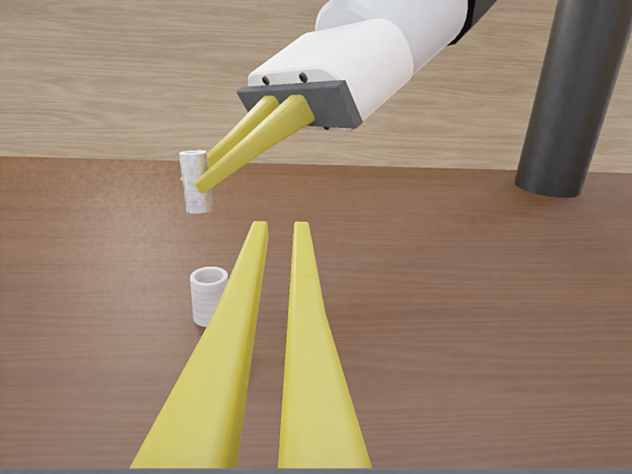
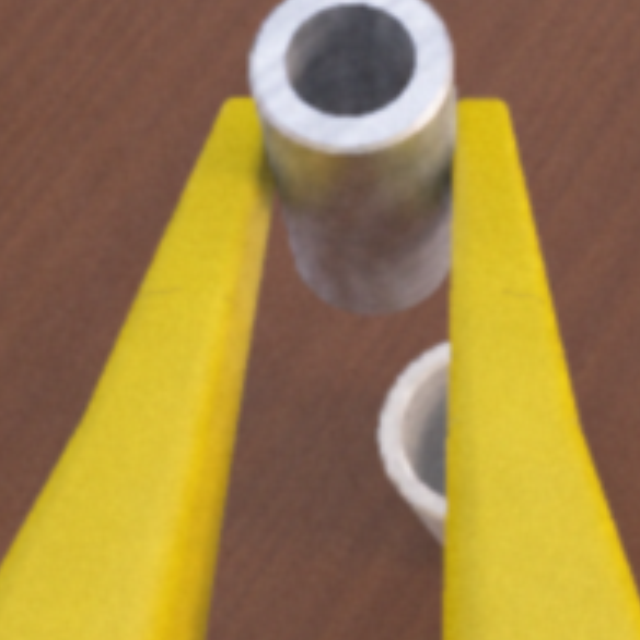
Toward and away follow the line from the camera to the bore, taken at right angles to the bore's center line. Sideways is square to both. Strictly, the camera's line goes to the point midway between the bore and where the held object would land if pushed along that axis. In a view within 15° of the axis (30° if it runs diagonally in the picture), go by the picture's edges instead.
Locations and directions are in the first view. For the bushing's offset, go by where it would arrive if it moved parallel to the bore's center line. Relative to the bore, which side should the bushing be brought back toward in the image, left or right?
Right
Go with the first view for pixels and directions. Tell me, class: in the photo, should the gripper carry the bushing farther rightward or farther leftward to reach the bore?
It should carry it farther rightward.
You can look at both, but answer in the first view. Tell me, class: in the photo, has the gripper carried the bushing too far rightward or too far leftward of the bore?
It has carried it too far leftward.
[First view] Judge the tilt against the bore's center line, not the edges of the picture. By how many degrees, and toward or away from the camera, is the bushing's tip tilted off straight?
8 degrees, toward the camera.
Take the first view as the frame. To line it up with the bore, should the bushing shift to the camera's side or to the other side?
the other side
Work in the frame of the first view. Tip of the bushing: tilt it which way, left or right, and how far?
3° to the left
